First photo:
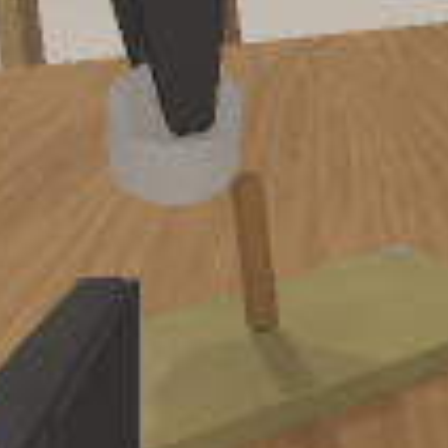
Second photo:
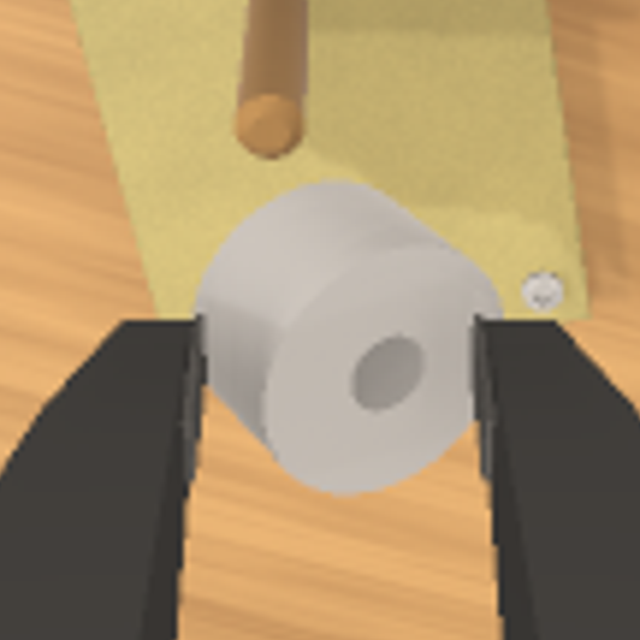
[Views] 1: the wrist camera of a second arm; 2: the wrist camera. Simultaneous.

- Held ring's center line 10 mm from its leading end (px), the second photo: (360, 348)
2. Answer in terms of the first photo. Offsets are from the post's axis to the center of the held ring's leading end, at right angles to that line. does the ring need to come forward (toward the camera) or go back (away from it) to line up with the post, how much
back, 6.3 mm
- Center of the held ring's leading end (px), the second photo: (308, 300)
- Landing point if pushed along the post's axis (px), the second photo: (309, 267)
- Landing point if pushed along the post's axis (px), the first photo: (178, 190)
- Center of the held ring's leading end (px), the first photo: (174, 159)
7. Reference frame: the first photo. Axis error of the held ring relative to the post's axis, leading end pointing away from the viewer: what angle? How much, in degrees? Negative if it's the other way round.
+29
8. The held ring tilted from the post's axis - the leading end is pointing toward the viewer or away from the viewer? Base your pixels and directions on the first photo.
Away
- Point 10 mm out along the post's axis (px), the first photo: (240, 125)
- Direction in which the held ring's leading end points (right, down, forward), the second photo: [-0.48, -0.47, 0.74]
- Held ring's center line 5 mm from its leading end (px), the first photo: (174, 139)
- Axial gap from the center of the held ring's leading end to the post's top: 6.2 mm
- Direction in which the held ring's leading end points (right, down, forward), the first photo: [-0.06, 0.83, 0.55]
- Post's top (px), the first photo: (245, 173)
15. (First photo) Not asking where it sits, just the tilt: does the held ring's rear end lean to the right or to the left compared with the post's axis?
Right
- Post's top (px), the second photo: (269, 134)
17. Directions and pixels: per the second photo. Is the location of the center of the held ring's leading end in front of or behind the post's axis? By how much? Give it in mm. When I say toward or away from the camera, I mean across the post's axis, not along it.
Behind, 14.6 mm
